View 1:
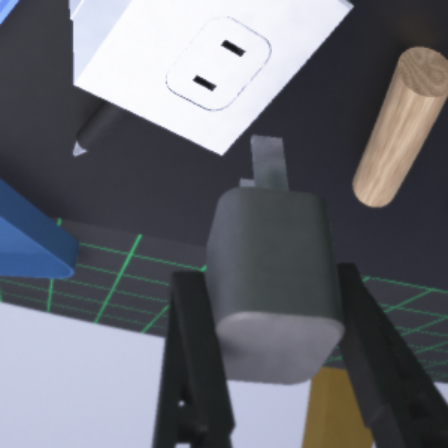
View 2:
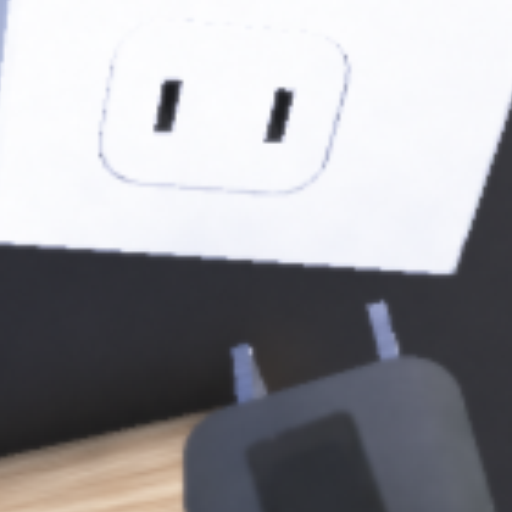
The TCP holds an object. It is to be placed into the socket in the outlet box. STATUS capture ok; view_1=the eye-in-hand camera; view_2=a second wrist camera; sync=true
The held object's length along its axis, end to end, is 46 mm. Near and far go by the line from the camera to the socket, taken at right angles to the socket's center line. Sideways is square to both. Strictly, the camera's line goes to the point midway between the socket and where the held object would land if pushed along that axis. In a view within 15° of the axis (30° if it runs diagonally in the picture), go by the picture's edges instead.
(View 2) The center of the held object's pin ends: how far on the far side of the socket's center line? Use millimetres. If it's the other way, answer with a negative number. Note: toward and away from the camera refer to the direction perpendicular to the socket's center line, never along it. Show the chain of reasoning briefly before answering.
View 2: leading end at (317, 350), socket at (224, 111)
View 1: leading end at (260, 160), socket at (218, 65)
Let g be the gap along the axis, d the offset away from view 2's camera, and s the offset to the right in view 2
s ≈ 2.1 mm
In view 2 it looks 22.7 mm out along the axis: 0.55 g + 0.83 d - 0.01 s = 22.7
In view 1 it looks 1.8 mm across the axis (right is positive): 0.88 d + 0.47 s = 1.8
Solving: g = 39.9 mm, d = 0.9 mm
Answer: 0.9
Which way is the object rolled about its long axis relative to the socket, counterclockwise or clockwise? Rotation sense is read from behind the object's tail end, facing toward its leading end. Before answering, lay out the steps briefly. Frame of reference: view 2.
Across its leading end, its midline runs from (242, 373) to (392, 327)
Matched to the socket, that would run from (240, 340) to (392, 360)
So it's rolled about 29° counterclockwise
Answer: counterclockwise
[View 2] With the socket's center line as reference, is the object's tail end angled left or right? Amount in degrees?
left, 4 degrees
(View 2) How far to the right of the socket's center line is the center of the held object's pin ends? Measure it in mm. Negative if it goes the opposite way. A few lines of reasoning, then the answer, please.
Leading end at (317, 350), socket at (224, 111)
Gap along the axis ≈ 39.8 mm
Pushed straight in, it lands at (244, 112)
Its miss has a component of 18.7 px right
Scale that way ≈ 9.03 px/mm
Offset = 18.7 / 9.03 = 2.1 mm
Answer: 2.1
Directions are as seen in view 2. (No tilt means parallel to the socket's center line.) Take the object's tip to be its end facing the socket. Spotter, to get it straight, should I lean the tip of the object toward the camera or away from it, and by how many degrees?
Toward the camera, 9°
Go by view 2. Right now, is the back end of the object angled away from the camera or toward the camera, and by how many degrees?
Toward the camera, 9 degrees
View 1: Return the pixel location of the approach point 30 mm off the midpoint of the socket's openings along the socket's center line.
(244, 138)
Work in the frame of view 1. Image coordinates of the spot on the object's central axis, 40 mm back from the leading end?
(270, 323)
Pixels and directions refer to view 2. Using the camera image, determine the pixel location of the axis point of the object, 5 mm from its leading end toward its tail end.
(322, 382)
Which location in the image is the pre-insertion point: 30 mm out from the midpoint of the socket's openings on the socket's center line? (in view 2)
(274, 281)
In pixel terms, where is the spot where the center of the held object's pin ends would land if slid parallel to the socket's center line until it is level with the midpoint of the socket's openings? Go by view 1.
(223, 59)
